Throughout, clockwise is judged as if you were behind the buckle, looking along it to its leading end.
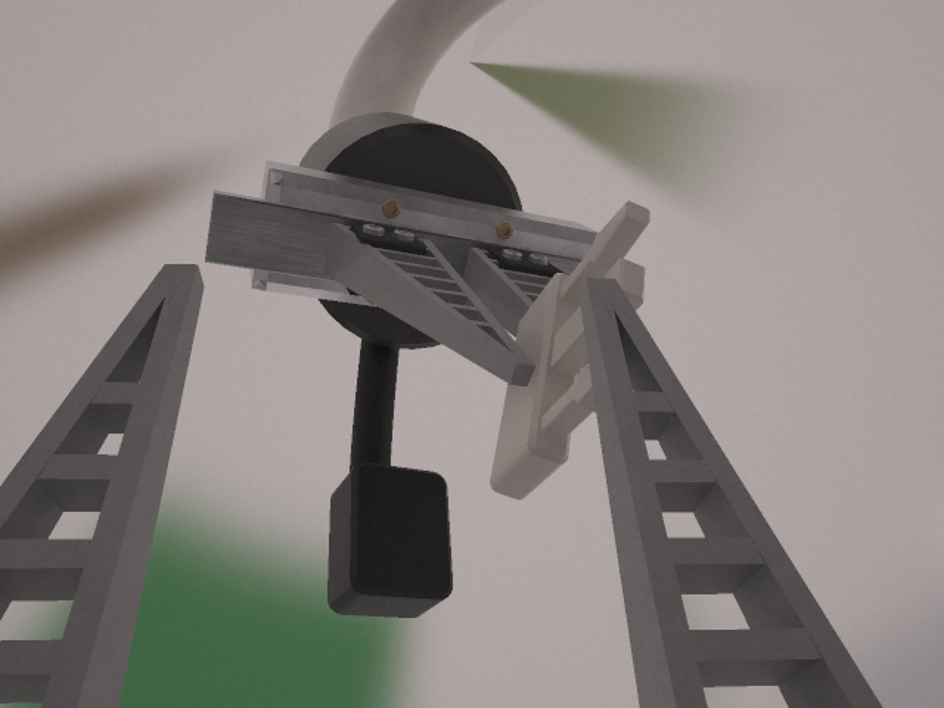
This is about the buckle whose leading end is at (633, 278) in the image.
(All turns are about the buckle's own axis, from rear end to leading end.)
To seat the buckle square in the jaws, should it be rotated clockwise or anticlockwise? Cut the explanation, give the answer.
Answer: Clockwise

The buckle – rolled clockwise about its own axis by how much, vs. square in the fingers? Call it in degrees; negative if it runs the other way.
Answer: -15.9
